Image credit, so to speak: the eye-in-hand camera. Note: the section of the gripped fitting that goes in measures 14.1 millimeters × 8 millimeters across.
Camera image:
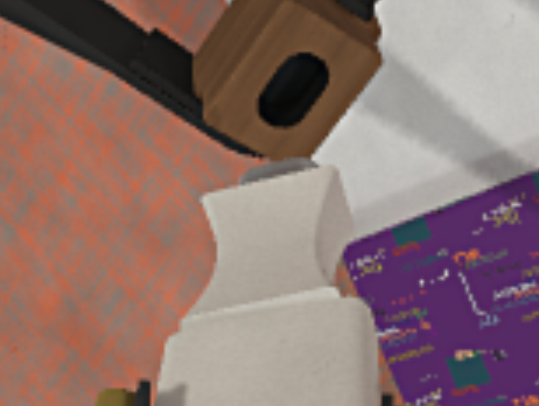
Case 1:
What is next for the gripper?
Tilt the gripped fitting's back end 6.5° right and 2.4° away from the camera, pivoting on its leading end. Twist it 39.6° counterclockwise, as seen from its back end. Shift the gripped fitting 4 mm right and 1 mm toward the camera. Then push it straight in.

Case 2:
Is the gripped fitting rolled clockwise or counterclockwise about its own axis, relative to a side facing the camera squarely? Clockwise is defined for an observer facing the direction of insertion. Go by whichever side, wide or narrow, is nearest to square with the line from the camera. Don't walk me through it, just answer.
counterclockwise
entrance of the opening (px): (293, 91)
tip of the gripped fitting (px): (281, 183)
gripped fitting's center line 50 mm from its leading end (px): (266, 391)
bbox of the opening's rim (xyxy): [256, 52, 329, 128]
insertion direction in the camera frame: [-0.11, -0.62, 0.78]
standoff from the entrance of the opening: 28 mm
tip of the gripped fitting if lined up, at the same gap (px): (309, 174)
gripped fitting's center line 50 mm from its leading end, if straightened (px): (315, 398)
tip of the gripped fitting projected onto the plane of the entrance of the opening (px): (268, 99)
